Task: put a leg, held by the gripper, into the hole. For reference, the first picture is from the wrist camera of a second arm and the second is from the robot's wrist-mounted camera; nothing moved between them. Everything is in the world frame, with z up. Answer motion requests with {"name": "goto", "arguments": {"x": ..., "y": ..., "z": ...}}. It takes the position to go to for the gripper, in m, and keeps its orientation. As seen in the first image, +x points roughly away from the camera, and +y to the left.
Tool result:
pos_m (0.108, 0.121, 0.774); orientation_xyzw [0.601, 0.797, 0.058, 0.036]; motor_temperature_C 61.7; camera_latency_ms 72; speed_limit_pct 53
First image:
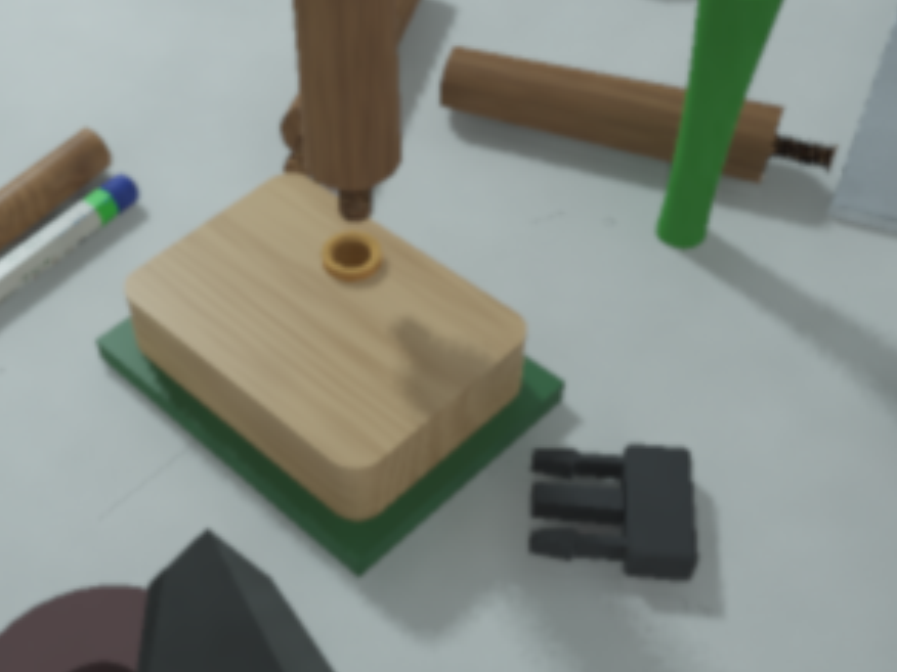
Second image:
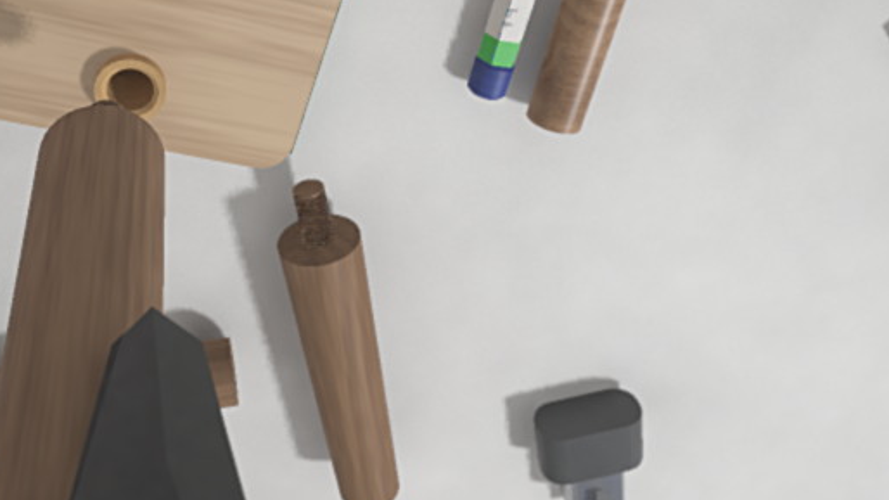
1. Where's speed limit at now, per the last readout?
53%
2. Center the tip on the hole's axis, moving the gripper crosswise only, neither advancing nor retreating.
{"name": "goto", "arguments": {"x": 0.113, "y": 0.122, "z": 0.774}}
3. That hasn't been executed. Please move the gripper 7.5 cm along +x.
{"name": "goto", "arguments": {"x": 0.183, "y": 0.121, "z": 0.774}}
